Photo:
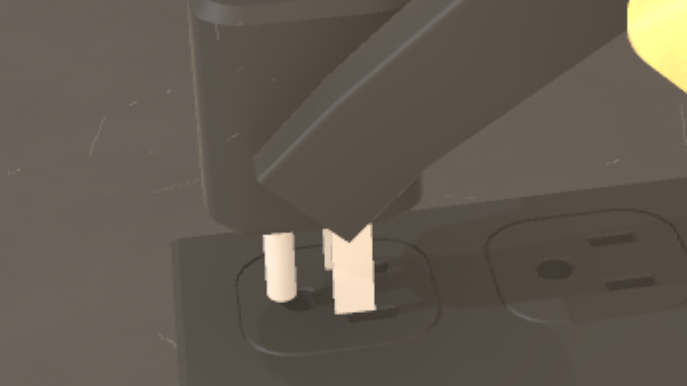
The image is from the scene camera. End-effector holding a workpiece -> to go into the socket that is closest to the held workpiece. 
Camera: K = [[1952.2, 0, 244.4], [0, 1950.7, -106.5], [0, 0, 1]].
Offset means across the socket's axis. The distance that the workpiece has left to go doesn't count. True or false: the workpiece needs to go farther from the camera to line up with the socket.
True

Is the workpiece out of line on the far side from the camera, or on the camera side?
On the camera side, 1.1 mm.

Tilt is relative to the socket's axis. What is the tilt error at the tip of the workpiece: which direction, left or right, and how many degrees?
Left, 2.0°

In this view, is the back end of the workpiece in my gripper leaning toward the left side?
No

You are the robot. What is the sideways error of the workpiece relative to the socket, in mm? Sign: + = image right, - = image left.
-3.0 mm

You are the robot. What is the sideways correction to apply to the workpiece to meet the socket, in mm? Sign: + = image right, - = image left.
+3.0 mm
